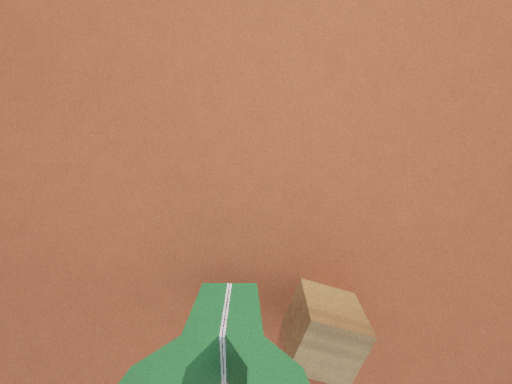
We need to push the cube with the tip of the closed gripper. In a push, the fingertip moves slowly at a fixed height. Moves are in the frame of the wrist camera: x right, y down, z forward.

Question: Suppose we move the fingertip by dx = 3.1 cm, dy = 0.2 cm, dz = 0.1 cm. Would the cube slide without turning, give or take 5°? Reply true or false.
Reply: false

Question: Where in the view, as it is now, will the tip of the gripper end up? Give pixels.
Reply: [309, 307]
